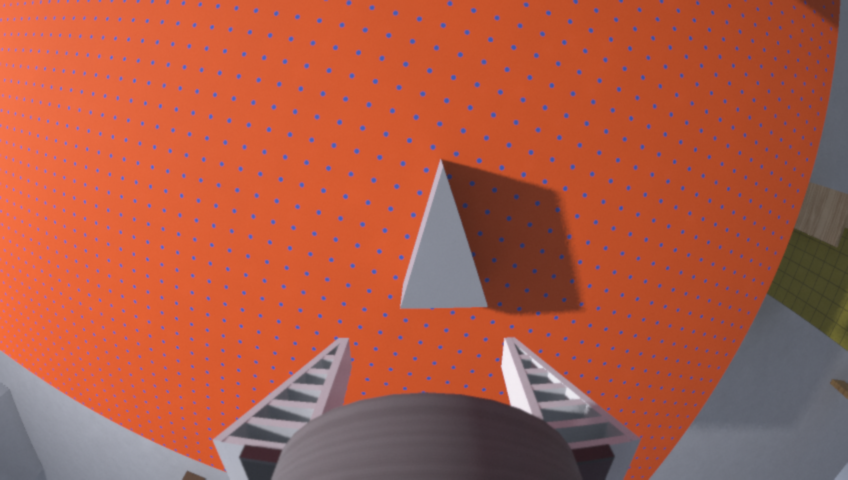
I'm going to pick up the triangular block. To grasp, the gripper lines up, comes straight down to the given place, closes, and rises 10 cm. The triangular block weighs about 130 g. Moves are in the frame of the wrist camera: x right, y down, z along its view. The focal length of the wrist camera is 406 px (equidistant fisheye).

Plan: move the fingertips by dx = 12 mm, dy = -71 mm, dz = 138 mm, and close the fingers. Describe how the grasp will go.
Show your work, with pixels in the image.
Open fingertips: (399, 206) and (483, 205)
Their height above the table: 14 mm
Way in: clear.
The fingers overlap it by 29 mm from their tips.
Width at the pads: 25 mm
Once gripped, the pads press on it about 15° from head-on.
Weight: about 130 g
Center of mass: (442, 253), 34 mm horizontally from the middle of where it's gripped
The pads can hold that.
Answer: It's held firmly, and lifts cleanly.

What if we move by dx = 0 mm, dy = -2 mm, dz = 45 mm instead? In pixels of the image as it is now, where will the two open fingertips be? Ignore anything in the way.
(365, 324) and (486, 324)

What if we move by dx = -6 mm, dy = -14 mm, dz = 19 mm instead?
(344, 311) and (482, 311)

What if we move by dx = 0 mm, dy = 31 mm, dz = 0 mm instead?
(353, 420) and (499, 420)

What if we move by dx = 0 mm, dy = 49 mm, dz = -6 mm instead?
(353, 463) and (499, 463)
